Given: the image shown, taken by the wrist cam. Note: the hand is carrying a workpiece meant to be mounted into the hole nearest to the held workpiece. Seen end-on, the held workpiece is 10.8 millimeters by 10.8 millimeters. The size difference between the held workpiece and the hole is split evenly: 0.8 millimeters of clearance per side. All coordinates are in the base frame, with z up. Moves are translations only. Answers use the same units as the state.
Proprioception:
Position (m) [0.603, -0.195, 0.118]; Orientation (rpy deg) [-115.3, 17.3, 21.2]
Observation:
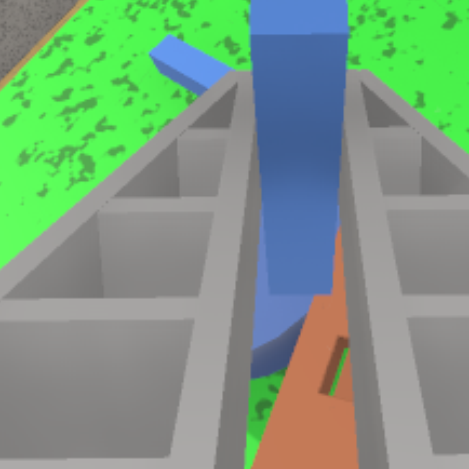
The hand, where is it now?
[0.603, -0.195, 0.118]

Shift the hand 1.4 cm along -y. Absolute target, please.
[0.603, -0.209, 0.118]

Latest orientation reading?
[-115.3, 17.3, 21.2]

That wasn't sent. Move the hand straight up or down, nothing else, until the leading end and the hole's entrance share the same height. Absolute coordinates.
[0.603, -0.195, 0.078]
